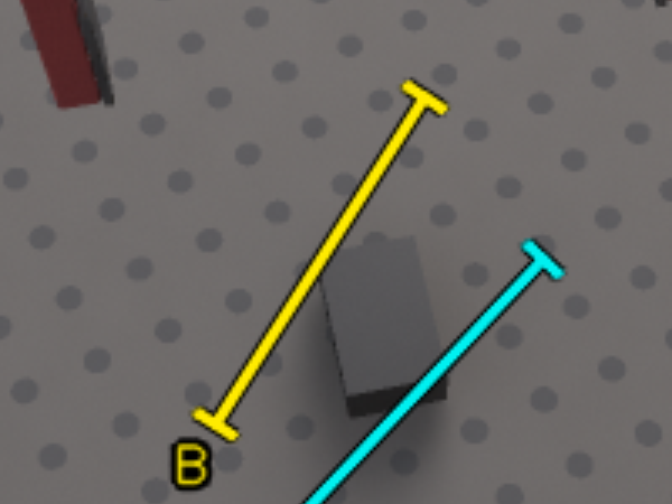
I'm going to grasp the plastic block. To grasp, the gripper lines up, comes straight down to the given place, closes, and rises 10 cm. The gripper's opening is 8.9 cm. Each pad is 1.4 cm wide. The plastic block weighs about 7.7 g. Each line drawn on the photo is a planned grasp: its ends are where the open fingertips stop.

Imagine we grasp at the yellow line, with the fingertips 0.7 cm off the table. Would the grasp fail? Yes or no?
Yes
